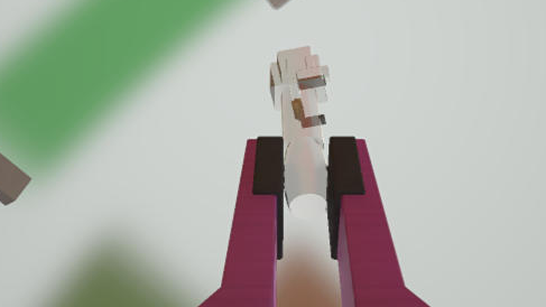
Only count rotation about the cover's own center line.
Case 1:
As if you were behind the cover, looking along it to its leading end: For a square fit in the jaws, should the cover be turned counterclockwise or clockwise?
clockwise
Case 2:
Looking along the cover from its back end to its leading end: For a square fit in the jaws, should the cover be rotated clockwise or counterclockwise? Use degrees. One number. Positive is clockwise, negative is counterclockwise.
11
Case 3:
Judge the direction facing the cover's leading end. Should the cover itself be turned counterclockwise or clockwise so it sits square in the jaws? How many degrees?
counterclockwise, 11°
